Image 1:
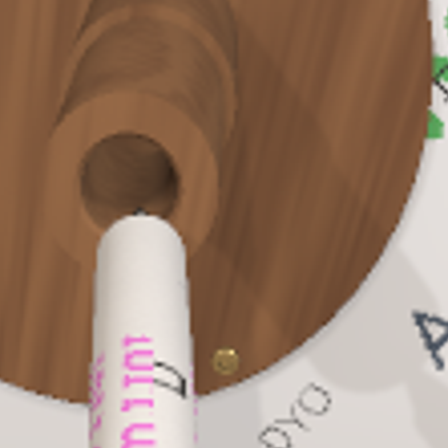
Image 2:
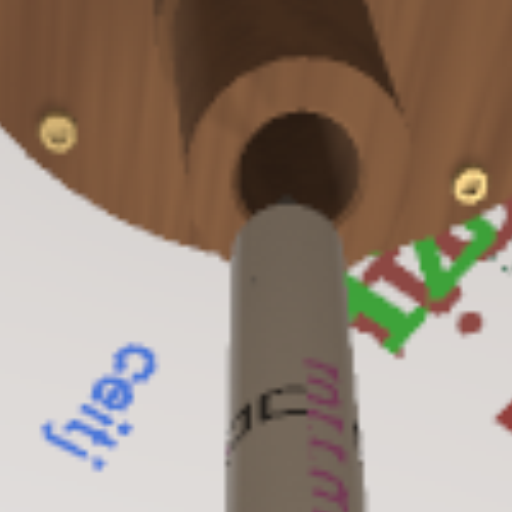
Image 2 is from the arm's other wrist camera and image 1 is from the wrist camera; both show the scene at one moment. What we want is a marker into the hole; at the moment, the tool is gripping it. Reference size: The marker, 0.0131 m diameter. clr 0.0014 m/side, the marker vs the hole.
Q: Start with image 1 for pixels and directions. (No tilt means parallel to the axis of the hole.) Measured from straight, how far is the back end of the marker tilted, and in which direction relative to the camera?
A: 2°, away from the camera

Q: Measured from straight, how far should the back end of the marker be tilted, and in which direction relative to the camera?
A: 2°, toward the camera

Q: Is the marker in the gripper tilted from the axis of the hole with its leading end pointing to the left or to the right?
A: Left

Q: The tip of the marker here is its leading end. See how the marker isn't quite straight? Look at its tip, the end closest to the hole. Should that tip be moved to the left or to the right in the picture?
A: Right

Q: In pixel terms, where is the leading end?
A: (140, 212)

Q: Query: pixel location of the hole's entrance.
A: (128, 191)

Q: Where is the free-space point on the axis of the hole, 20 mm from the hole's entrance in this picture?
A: (117, 242)

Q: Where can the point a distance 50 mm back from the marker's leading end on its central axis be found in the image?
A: (142, 387)

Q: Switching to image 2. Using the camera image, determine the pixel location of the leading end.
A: (285, 201)

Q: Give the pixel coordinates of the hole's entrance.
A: (299, 177)

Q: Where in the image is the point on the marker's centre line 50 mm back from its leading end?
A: (292, 420)

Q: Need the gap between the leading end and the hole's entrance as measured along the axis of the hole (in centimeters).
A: 0.71 cm

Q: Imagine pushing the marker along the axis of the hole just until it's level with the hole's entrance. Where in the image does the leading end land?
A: (280, 174)

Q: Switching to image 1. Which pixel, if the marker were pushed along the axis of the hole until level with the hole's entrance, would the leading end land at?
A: (143, 195)

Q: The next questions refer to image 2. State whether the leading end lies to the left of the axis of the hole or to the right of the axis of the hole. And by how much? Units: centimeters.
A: Left, 0.22 cm

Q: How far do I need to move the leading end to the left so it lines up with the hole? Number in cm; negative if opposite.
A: -0.22
